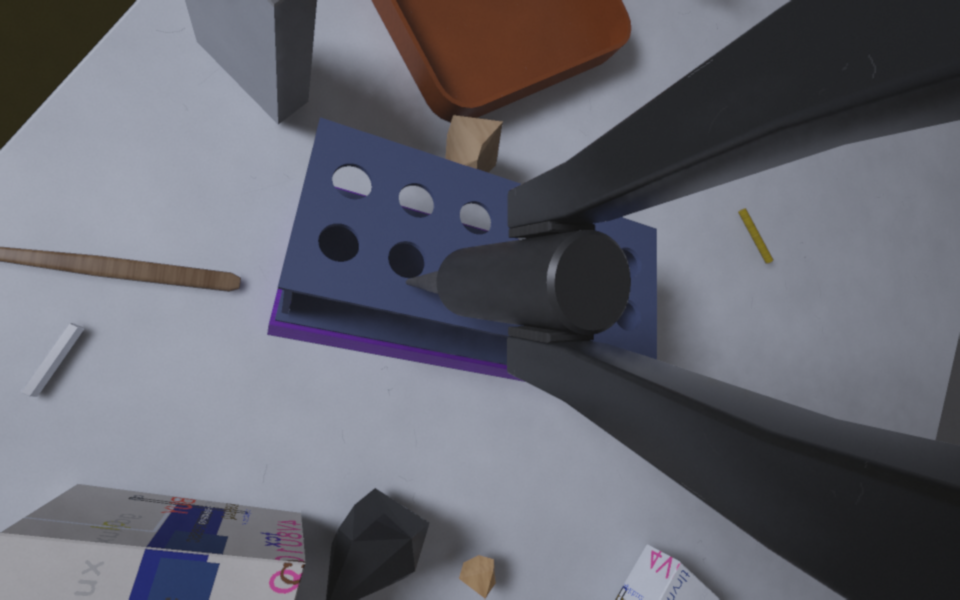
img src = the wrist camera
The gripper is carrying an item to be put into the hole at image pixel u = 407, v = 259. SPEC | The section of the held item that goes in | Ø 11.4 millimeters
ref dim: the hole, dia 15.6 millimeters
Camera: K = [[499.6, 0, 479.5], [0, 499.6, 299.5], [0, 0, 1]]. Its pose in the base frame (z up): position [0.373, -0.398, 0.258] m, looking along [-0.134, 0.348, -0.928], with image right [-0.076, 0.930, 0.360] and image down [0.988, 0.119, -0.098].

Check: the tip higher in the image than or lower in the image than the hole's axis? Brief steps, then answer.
Tip at (408, 282), hole at (407, 259)
Gap along the axis ≈ 1.5 mm
Pushed straight in, it lands at (407, 283)
Its miss has a component of 23.6 px down in the image
Scale that way ≈ 2.4 px/mm
Offset = 23.6 / 2.4 = 9.8 mm
=> lower
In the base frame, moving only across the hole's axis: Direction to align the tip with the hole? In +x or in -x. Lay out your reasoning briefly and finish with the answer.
Move right ≈ -0.4 mm, along [-0.02, 1.00, -0.02]
Move down in the image ≈ -9.8 mm, along [0.99, 0.02, 0.15]
x: -0.4 × -0.02 + -9.8 × 0.99 = -9.7 mm
=> -x
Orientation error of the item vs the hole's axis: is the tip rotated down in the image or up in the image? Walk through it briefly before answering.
Tip at (408, 282)
50 mm back along its center line: (460, 282)
If it were straight, that would be at (450, 236)
The difference has a component of 42.3 px down in the image
At about 3.13 px/mm, that's 42.3 / 3.13 = 13.5 mm
Its tail end leans asin(13.5 / 50) = 16° that way, so its tip points up in the image
=> up
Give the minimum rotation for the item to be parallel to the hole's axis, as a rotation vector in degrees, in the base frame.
[5, -16, 1]
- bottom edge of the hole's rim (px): (406, 278)
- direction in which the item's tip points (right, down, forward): [-0.44, -0.03, 0.90]
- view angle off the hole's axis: 24°
